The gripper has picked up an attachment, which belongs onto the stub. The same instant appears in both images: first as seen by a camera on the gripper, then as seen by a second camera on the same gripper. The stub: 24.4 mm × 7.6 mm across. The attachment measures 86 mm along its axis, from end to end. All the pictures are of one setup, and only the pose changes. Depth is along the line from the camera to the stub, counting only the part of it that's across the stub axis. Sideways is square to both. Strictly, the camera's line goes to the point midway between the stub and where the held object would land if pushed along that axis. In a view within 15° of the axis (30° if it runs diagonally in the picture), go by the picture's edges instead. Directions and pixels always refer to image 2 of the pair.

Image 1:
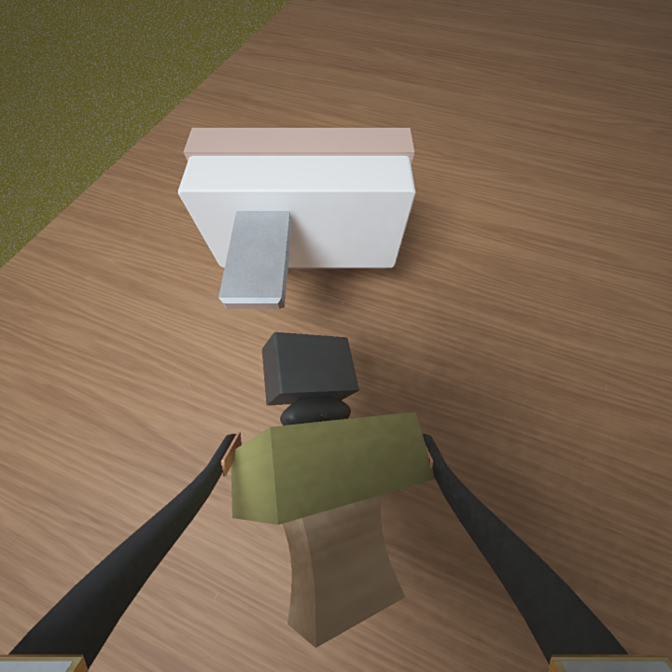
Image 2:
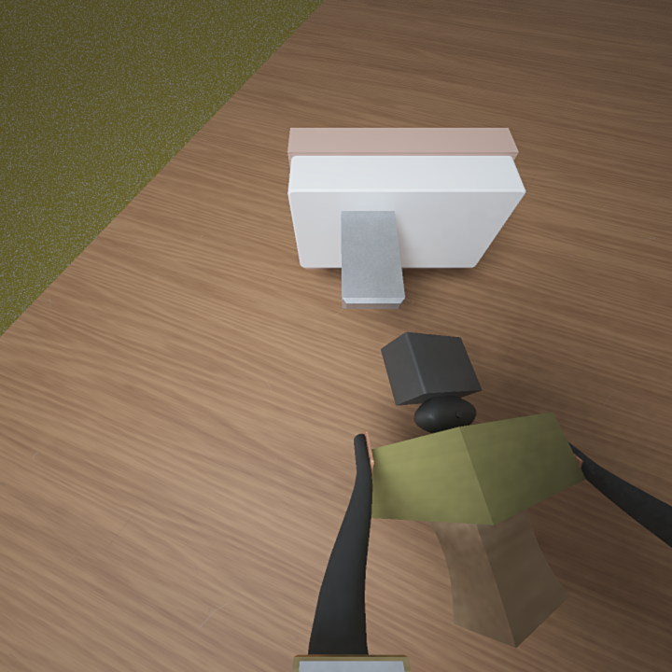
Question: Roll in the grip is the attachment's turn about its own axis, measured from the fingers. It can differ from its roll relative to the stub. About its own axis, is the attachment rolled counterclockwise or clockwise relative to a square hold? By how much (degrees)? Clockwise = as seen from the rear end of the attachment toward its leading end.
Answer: Clockwise, 30.1°
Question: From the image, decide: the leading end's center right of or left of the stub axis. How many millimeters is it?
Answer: Right, 17.8 mm
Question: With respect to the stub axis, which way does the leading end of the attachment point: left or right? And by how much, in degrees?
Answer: Left, 10.2°
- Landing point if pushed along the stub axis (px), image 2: (418, 318)
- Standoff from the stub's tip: 11.4 mm

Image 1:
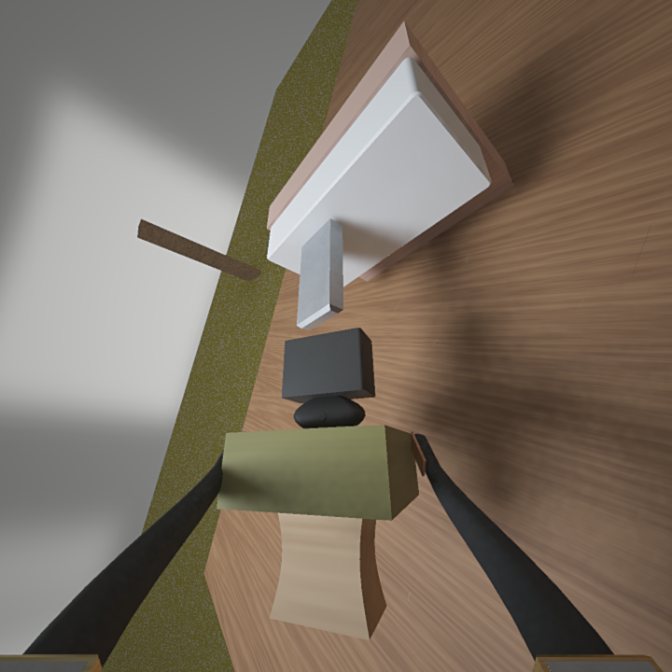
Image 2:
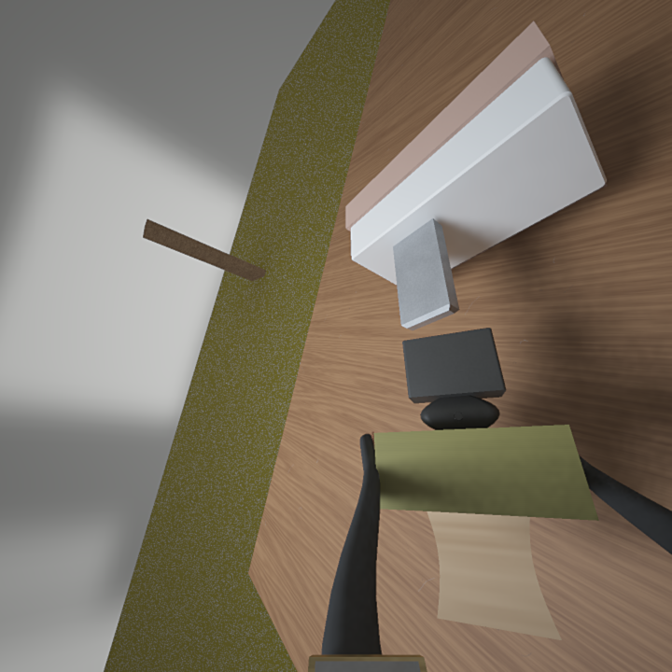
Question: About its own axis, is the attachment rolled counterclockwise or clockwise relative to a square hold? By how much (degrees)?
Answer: Counterclockwise, 22.7°
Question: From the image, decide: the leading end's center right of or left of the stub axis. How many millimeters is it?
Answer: Right, 5.0 mm
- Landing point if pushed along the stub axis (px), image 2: (441, 318)
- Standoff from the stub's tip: 10.5 mm
